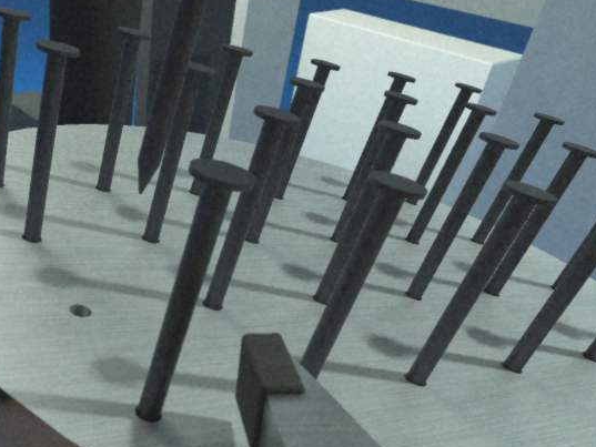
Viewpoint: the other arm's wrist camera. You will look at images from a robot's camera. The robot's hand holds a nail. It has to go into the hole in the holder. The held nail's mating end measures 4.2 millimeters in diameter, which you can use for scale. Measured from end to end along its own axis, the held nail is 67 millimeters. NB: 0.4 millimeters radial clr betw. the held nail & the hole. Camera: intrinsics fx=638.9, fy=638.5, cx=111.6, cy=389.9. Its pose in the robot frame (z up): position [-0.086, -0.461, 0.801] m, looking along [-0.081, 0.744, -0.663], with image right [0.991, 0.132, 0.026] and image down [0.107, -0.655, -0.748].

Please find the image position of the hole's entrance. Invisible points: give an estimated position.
(80, 310)
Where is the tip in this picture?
(140, 193)
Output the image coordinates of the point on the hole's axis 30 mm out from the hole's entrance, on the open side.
(107, 172)
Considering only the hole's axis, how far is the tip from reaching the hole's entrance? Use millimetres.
27 mm
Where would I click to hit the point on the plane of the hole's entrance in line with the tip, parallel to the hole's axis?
(111, 316)
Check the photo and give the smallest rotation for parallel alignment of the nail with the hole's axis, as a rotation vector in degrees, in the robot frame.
[-6, -2, 1]
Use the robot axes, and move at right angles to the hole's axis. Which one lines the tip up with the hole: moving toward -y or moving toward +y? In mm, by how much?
-y, 1 mm
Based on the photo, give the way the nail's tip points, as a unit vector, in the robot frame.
[-0.20, 0.01, -0.98]
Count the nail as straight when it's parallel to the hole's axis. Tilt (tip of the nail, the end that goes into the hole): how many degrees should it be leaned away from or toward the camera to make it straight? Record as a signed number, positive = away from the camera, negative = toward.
-6°
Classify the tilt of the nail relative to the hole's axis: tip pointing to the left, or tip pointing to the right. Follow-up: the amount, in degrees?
left, 2 degrees
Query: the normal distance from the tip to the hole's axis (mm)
7 mm
